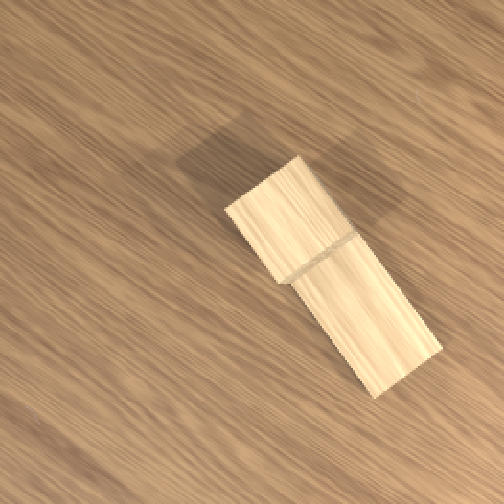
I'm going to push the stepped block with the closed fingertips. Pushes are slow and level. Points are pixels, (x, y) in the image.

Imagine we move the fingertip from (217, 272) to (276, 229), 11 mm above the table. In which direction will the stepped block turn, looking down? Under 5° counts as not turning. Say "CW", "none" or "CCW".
CW

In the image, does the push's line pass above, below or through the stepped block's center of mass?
Above it

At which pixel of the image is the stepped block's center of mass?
(316, 249)
